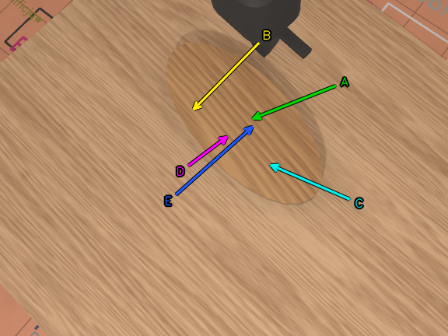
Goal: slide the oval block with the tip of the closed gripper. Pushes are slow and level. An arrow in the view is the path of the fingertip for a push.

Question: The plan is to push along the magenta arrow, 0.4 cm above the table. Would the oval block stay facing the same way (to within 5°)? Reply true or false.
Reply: true
